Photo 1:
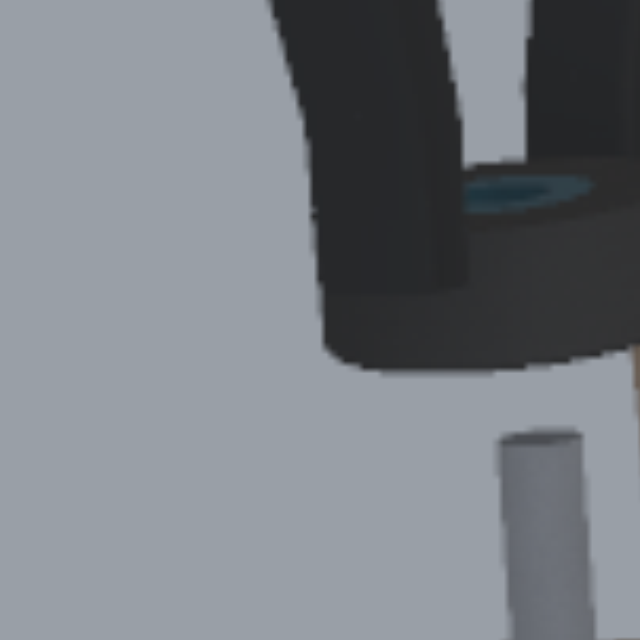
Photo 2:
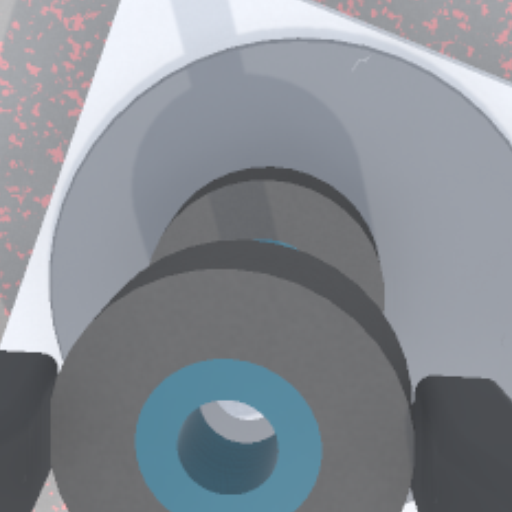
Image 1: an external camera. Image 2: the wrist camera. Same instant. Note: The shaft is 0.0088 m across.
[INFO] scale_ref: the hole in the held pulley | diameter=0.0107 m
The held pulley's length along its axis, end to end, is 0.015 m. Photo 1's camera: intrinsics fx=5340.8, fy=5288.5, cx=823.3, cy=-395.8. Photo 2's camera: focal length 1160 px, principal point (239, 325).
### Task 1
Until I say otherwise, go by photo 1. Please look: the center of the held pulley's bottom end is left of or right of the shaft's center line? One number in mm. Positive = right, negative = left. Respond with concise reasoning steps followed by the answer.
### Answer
Leading end at (511, 332), shaft at (539, 437)
Gap along the axis ≈ 11.1 mm
Pushed straight on, it lands at (519, 437)
Its miss has a component of 19.9 px left
Scale that way ≈ 9.73 px/mm
Offset = 19.9 / 9.73 = 2.0 mm
So: -2.0

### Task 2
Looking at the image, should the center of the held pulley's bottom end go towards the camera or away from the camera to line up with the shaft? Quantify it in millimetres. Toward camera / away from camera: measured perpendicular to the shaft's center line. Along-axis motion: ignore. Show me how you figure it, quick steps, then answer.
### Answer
Photo 1: leading end at (511, 332), shaft at (539, 437)
Photo 2: leading end at (244, 400), shaft at (248, 387)
Let g be the gap along the axis, d the offset away from photo 1's camera, and s the offset to the right in photo 1
s ≈ -2.0 mm
In photo 1 it looks 11.1 mm out along the axis: 0.98 g + 0.17 d = 11.1
In photo 2 it looks -0.1 mm across the axis (right is positive): 0.84 d + 0.54 s = -0.1
Solving: g = 11.1 mm, d = 1.2 mm
So: 1.2 mm towards

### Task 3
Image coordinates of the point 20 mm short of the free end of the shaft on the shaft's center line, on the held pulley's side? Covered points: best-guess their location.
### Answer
(525, 246)

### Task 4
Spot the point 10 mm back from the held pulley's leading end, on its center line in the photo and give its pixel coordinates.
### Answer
(502, 237)

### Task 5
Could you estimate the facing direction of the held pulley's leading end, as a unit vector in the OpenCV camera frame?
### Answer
[0.09, 0.99, 0.08]

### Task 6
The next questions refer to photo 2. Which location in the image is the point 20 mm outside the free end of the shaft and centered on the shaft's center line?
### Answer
(237, 448)

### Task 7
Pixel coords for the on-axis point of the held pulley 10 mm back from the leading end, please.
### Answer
(233, 432)

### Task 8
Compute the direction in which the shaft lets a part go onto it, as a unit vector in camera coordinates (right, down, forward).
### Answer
[0.07, -0.29, 0.96]

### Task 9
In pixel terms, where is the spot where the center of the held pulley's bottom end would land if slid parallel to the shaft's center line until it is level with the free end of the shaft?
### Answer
(250, 369)
